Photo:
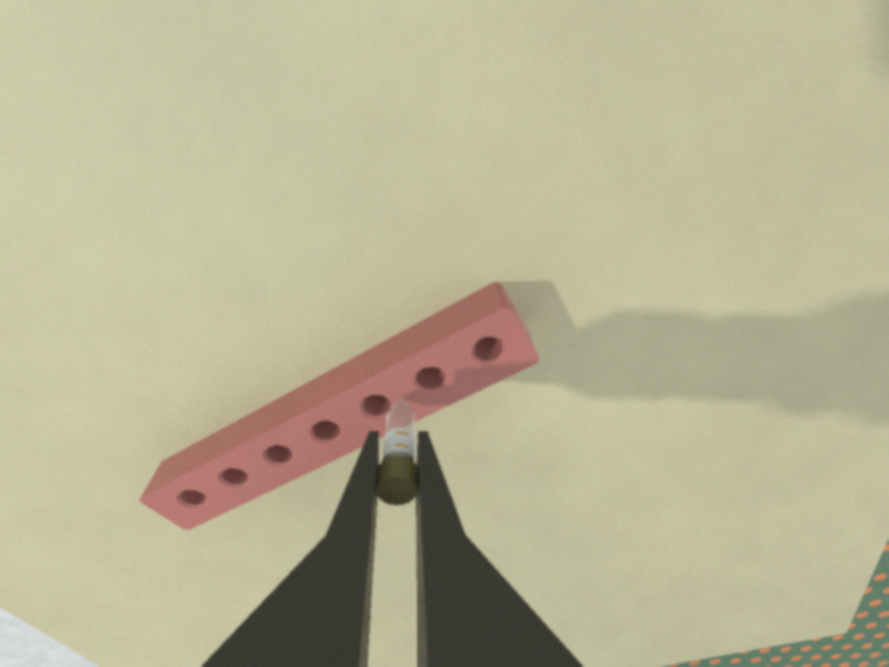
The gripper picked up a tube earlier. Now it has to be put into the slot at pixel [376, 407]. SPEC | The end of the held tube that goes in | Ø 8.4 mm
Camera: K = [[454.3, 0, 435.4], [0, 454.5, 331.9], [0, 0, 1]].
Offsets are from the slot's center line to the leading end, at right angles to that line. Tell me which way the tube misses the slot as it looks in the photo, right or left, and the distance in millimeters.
Right, 8.0 millimeters
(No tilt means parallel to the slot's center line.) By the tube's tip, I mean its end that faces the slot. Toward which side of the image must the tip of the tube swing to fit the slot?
Left
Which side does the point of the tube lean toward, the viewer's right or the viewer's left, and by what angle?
The viewer's right, 2°
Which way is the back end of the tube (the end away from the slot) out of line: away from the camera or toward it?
Toward it
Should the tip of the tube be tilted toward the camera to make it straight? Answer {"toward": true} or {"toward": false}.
{"toward": true}
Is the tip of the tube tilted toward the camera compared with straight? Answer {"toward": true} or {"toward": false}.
{"toward": false}
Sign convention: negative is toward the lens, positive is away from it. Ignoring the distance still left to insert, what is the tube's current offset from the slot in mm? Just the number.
-4.5
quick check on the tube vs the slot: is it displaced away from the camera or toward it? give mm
toward the camera, 4.5 mm
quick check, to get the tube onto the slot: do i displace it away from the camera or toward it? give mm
away from the camera, 4.5 mm
